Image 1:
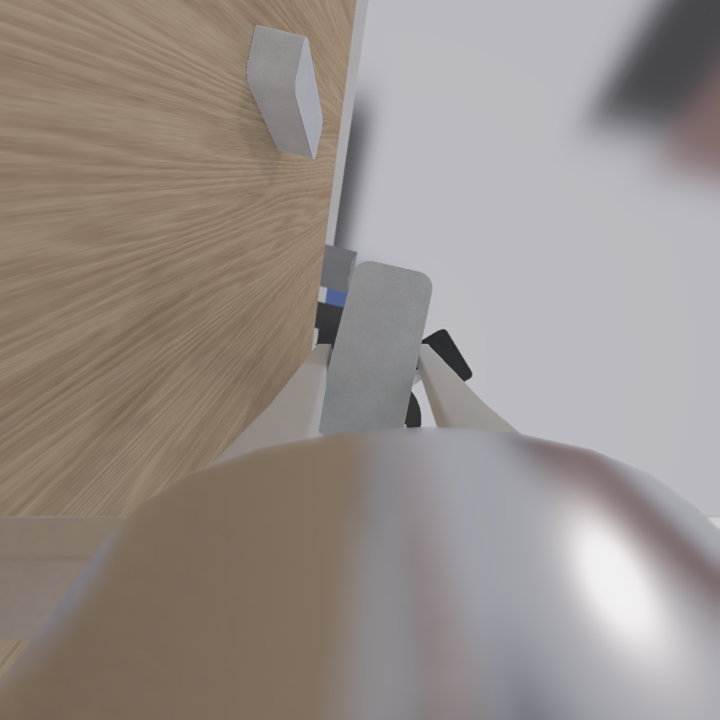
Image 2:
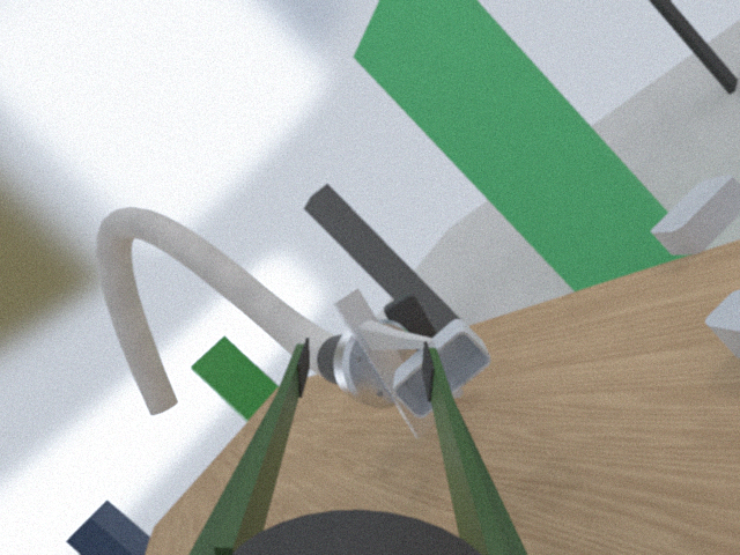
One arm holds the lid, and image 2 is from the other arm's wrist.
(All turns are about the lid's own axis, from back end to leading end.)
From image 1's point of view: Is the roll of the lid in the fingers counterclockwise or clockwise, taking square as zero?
Clockwise

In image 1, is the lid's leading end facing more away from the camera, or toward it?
Away
